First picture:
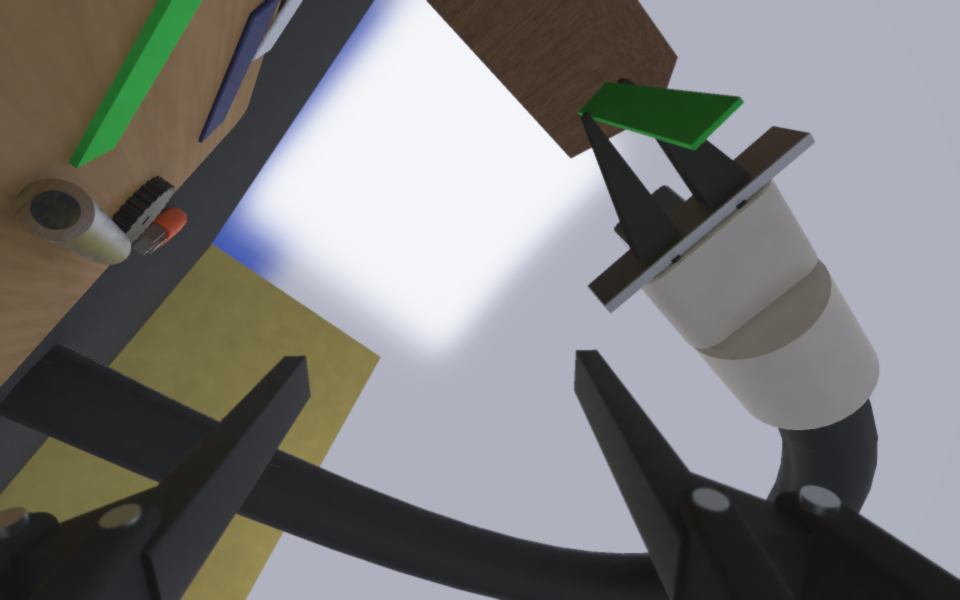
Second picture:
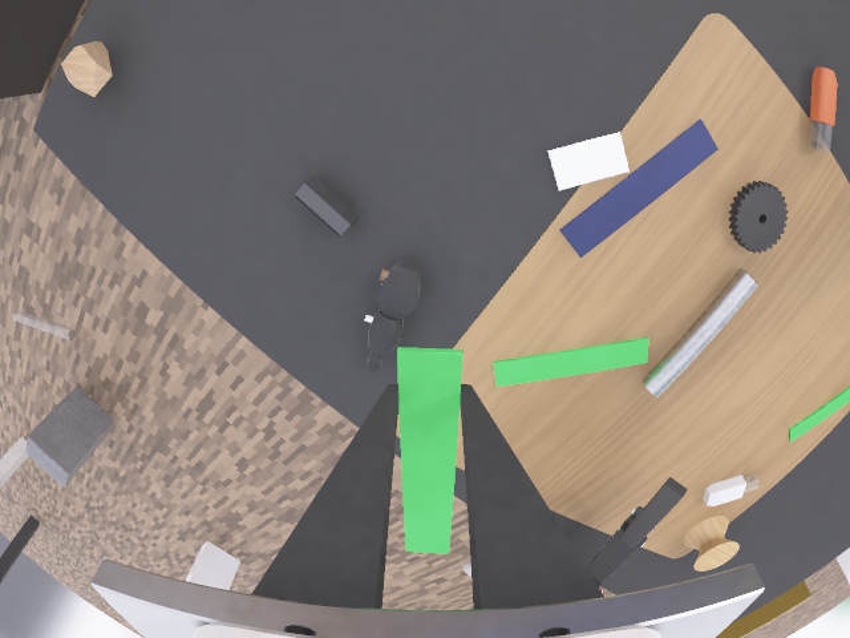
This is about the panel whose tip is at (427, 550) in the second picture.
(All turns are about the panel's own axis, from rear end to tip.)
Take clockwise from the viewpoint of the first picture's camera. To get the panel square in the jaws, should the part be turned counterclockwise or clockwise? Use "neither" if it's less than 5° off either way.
neither
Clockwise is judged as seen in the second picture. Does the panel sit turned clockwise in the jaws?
yes
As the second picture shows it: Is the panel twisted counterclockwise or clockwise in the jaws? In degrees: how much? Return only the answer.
3° clockwise
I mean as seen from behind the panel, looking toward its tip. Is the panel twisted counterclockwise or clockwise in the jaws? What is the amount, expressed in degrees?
3° clockwise
